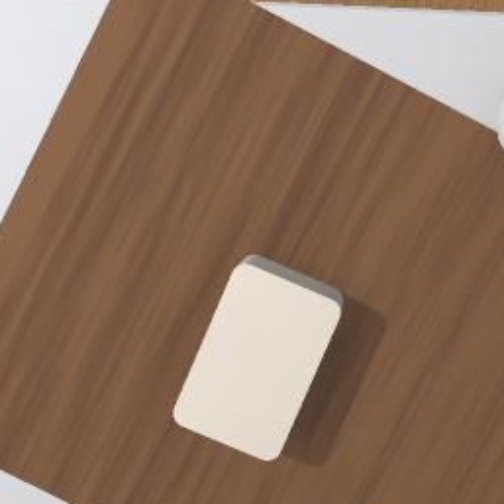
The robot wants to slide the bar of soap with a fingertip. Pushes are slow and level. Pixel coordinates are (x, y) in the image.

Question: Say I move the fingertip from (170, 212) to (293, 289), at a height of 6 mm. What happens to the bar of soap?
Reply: It slides, and turns clockwise by about 35° (seen from above).
